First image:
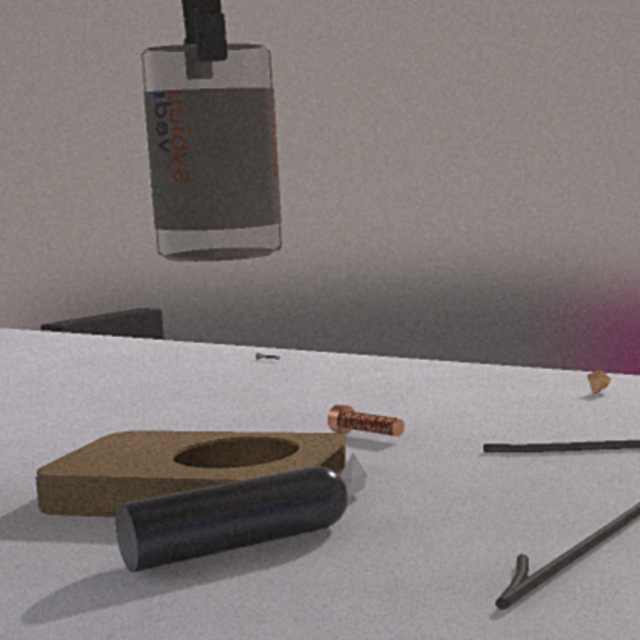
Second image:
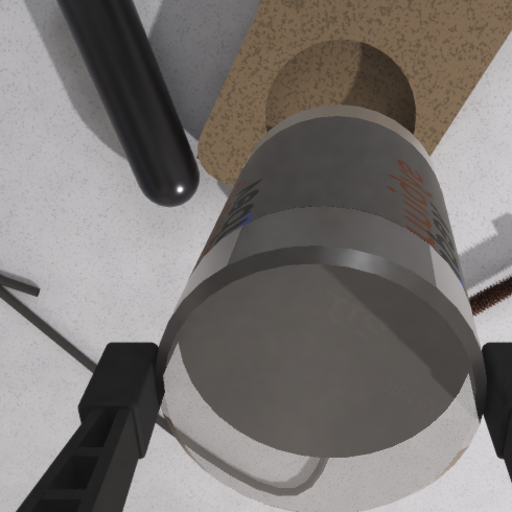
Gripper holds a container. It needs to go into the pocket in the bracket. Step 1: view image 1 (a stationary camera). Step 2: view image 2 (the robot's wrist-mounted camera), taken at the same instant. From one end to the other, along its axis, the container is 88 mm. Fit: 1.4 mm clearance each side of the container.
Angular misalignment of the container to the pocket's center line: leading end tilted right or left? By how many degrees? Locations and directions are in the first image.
0.3 degrees left
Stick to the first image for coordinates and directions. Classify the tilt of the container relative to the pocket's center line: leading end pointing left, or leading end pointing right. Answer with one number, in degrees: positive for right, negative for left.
-0.3
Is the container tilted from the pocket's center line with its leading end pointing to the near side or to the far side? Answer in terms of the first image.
Far side
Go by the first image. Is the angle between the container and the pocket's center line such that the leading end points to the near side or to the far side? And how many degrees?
2.5 degrees to the far side
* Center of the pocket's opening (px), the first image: [236, 451]
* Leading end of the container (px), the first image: [220, 254]
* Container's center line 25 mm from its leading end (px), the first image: [216, 197]
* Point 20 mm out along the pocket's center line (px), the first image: [232, 408]
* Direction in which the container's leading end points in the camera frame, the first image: [0.03, 0.98, 0.22]
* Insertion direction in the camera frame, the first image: [0.05, 0.98, 0.18]
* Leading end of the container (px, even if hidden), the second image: [338, 206]
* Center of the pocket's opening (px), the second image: [340, 120]
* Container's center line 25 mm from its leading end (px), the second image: [334, 244]
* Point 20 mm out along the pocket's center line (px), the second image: [340, 135]
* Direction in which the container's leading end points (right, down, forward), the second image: [0.07, -0.53, 0.85]
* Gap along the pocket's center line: 9.0 cm
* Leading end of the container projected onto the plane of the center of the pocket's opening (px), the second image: [337, 119]
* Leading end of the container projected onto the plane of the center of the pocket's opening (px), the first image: [235, 452]
